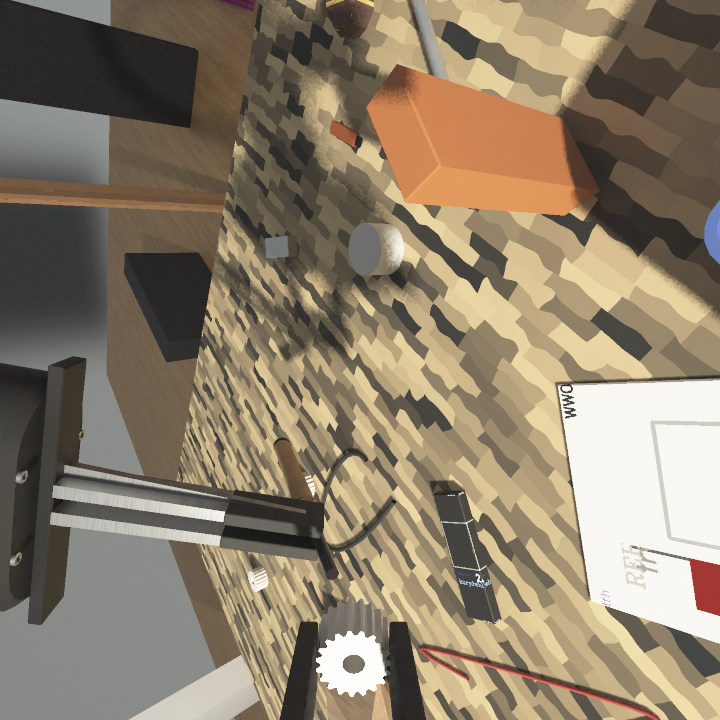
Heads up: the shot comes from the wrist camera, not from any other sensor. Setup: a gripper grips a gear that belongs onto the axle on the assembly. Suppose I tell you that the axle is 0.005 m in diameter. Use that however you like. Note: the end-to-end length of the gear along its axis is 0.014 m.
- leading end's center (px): [353, 628]
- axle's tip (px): [332, 574]
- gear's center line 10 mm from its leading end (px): [353, 654]
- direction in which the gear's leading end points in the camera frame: [-0.01, -0.20, 0.98]
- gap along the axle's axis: 27.4 mm
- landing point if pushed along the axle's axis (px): [332, 574]
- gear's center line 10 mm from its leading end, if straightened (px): [363, 653]
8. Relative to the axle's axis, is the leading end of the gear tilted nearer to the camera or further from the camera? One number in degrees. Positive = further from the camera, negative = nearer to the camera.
+7
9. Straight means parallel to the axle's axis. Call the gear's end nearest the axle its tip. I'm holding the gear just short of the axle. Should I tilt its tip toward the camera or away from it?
Toward the camera.
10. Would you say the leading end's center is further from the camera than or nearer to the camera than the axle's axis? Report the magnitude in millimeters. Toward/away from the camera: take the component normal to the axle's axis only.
0.0 mm
